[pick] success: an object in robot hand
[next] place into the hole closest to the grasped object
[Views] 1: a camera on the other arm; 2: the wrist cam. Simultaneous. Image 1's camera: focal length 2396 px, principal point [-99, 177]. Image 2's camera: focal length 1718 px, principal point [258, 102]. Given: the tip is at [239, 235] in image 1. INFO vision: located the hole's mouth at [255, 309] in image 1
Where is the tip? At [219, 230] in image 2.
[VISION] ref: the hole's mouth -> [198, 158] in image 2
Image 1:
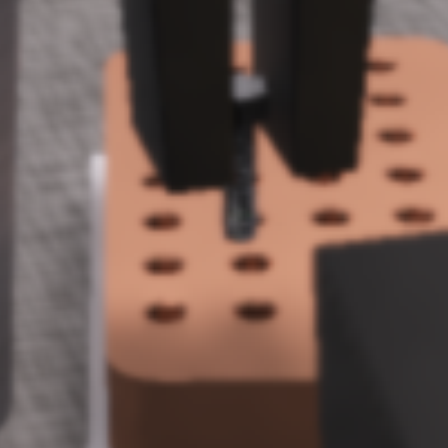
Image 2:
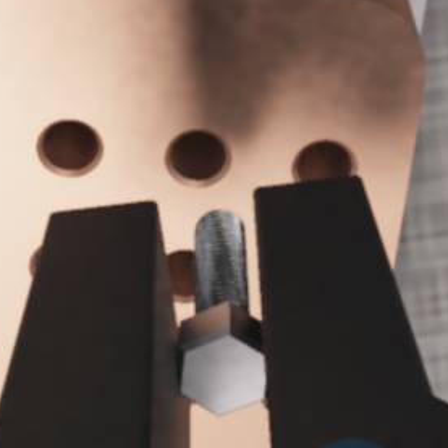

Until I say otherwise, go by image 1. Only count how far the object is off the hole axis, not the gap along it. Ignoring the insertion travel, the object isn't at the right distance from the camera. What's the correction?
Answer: Bring it closer to the camera.
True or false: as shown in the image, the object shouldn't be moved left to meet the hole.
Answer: True
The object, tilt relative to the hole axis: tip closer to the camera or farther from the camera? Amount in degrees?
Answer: Farther, 1.5°
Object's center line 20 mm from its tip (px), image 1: [239, 110]
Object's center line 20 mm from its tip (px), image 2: [223, 349]
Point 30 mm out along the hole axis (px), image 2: [200, 331]
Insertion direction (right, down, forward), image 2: [-0.04, -0.46, 0.89]
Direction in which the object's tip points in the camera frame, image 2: [-0.04, -0.43, 0.90]
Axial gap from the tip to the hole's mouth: 11.5 mm
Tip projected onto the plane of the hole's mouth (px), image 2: [217, 170]
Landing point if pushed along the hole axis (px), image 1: [240, 305]
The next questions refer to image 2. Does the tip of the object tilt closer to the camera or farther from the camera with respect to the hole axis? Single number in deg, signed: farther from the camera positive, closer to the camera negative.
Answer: 1.5
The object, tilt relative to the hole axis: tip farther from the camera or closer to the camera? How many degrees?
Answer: Farther, 1.5°
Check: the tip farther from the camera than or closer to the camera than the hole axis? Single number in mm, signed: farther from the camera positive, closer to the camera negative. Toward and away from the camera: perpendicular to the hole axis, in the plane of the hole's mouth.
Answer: 1.4
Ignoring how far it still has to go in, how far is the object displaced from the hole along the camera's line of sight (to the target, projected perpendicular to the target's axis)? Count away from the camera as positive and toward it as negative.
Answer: +1.4 mm
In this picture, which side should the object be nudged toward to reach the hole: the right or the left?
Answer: It should be nudged toward the left.
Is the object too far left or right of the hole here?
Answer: right
